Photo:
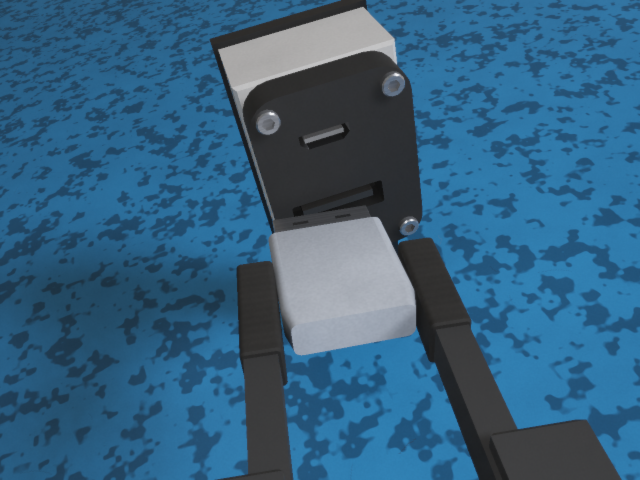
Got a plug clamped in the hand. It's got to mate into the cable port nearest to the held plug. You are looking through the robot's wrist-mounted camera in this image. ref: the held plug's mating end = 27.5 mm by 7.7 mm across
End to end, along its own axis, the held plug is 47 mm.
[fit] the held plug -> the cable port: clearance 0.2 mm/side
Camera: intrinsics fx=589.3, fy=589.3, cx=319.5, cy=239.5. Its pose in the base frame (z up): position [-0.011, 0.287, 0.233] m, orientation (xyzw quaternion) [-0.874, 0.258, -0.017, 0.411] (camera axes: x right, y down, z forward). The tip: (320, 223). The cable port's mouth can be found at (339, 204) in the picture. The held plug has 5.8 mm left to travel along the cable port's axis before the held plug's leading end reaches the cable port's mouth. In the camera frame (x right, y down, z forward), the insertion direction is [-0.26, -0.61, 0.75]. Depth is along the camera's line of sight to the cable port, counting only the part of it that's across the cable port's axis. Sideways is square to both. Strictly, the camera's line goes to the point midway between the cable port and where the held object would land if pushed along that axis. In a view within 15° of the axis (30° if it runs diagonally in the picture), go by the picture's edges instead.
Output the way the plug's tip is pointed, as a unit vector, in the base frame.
[0.29, 0.95, -0.12]
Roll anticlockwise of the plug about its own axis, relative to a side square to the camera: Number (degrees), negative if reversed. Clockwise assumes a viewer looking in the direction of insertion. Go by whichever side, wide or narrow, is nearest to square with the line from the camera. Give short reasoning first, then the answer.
Across its tip, its midline runs from (273, 231) to (366, 215)
Square to the camera, that would run from (275, 238) to (365, 208)
So it's rolled about 10° clockwise
Answer: -10
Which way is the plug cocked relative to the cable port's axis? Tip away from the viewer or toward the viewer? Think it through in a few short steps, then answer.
Tip at (320, 223)
30 mm back along its center line: (340, 285)
If it were straight, that would be at (351, 293)
The difference has a component of 10.7 px toward the viewer
At about 2.71 px/mm, that's 10.7 / 2.71 = 3.9 mm
Its rear end leans asin(3.9 / 30) = 7° that way, so its tip points away from the viewer
Answer: Away
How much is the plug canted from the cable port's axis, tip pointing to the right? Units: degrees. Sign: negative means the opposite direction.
3
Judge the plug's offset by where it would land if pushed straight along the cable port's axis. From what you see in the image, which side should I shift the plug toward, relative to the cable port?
The right
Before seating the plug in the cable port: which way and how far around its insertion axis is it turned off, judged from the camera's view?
clockwise 7°
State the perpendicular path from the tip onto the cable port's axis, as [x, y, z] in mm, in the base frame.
[7.3, -1.7, -0.1]
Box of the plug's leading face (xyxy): [272, 204, 367, 242]
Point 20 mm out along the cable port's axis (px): (359, 246)
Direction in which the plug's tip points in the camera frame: [-0.17, -0.54, 0.82]
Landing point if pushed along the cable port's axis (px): (315, 211)
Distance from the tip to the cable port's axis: 7.5 mm
